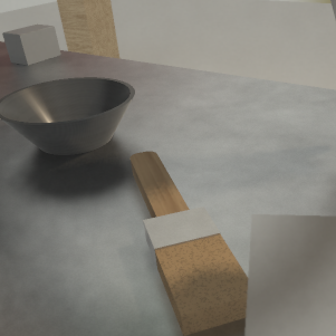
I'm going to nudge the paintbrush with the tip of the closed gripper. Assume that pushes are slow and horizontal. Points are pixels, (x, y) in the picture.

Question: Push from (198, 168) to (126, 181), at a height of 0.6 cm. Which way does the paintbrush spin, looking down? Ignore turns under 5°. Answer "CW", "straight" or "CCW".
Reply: CCW
